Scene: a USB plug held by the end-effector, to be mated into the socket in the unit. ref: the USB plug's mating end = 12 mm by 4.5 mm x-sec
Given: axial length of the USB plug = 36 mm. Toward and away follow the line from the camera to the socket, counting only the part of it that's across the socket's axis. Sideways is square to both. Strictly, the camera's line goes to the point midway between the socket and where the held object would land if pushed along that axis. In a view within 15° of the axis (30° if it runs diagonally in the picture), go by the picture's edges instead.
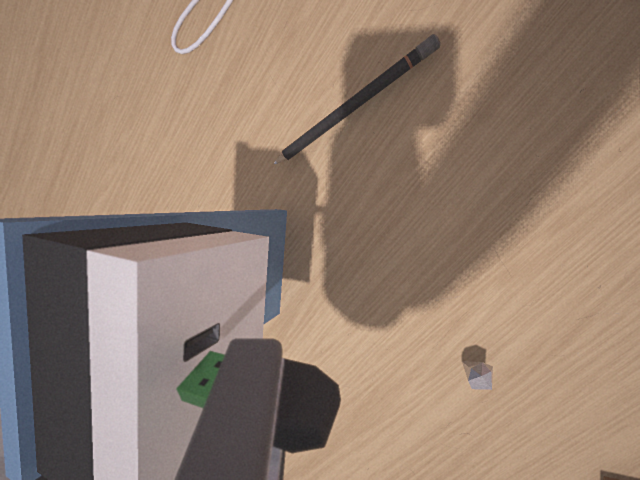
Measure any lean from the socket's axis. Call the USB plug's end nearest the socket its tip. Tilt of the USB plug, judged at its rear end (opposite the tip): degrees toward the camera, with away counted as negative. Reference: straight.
4°
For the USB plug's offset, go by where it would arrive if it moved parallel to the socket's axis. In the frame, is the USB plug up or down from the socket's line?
It's down from the line in the frame.
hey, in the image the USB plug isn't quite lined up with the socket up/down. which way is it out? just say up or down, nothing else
down
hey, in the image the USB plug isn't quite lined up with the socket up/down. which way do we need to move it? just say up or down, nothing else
up
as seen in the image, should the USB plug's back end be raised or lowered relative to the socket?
it should be lowered.
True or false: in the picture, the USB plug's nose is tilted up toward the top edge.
False
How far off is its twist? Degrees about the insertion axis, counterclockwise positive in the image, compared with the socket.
+20
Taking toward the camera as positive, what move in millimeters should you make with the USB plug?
-2.4 mm
